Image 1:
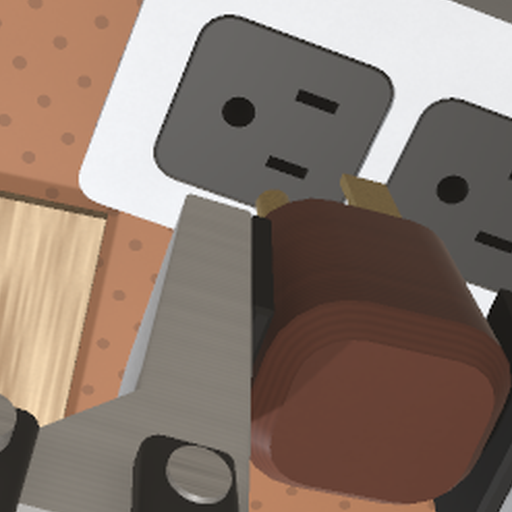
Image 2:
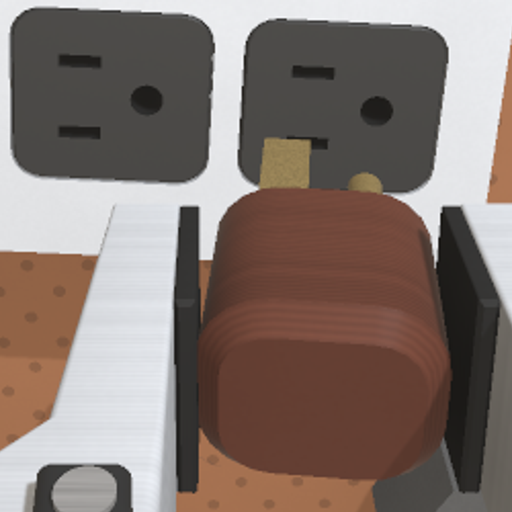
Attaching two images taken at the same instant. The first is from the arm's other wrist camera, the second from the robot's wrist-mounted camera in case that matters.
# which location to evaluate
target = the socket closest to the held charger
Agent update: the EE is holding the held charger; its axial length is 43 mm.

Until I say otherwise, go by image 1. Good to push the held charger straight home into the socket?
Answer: Not yet. Tilt the held charger's tail end 6.7° left, pivoting on its tip. Twist it 3.0° clockwise, as seen from its tail end. Shift the held charger 5.1 mm left and 2.1 mm towards the camera. Then push it straight in.
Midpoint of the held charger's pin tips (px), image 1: (312, 212)
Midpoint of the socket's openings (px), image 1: (272, 124)
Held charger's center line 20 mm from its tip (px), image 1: (339, 294)
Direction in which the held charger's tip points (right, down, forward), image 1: [-0.11, -0.33, 0.94]
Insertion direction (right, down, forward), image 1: [0.01, -0.35, 0.94]
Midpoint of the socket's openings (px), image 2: (341, 109)
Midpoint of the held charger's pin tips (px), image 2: (322, 183)
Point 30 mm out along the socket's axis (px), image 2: (366, 202)
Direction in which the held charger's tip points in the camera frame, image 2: [0.10, -0.37, 0.93]
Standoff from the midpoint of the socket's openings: 24.7 mm
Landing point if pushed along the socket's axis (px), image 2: (307, 110)
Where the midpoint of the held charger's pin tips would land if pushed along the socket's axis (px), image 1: (304, 134)
